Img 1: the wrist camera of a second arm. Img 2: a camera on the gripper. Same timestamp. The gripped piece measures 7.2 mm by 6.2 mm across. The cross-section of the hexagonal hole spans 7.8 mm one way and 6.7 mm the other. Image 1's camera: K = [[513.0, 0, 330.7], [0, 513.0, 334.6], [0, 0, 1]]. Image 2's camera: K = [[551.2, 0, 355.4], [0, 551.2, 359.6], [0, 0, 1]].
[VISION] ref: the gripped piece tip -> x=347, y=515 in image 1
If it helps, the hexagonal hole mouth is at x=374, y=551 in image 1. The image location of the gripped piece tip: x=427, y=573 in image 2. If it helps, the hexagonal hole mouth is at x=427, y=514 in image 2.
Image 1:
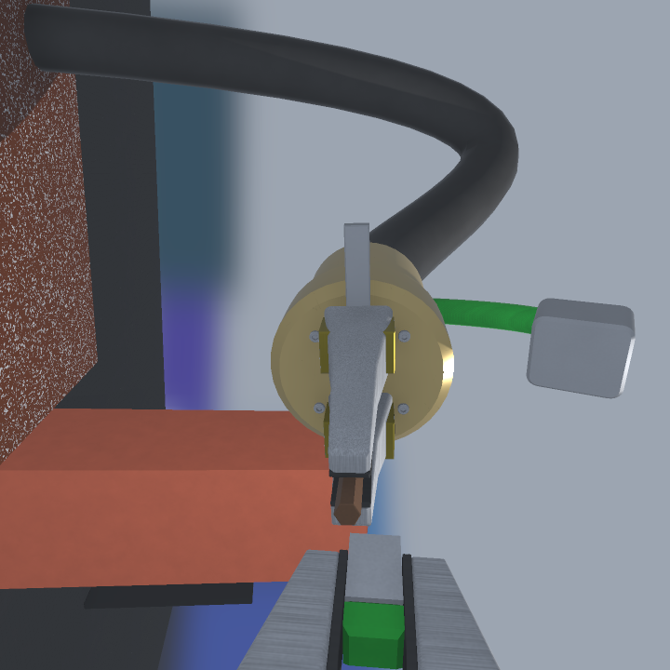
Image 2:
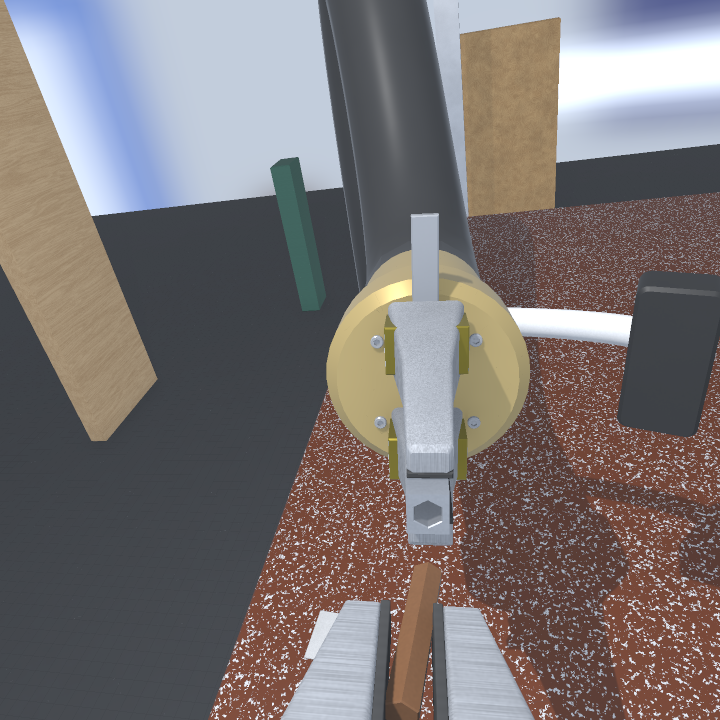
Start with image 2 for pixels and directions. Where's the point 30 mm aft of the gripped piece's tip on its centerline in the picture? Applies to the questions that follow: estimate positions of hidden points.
x=405, y=690
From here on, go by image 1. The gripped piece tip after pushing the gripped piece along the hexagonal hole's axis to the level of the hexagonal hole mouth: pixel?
x=344, y=550
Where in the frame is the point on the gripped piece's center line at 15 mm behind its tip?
x=350, y=485
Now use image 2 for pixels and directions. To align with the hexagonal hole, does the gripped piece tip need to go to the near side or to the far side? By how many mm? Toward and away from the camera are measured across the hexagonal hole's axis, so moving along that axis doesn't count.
Near side, 7.2 mm
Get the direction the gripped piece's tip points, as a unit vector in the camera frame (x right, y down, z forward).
[0.25, -0.36, 0.90]
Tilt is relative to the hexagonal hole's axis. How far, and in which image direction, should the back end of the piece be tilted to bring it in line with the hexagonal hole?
9° to the right
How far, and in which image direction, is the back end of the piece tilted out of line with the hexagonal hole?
9° to the left
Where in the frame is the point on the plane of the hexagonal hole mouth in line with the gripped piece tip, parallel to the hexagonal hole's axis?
x=427, y=538
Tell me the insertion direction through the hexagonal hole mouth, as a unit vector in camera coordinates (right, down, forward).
[0.11, -0.36, 0.93]
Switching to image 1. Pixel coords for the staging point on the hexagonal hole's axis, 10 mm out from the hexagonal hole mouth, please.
x=375, y=521
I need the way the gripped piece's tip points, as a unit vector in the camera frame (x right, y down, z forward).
[-0.09, 0.23, -0.97]
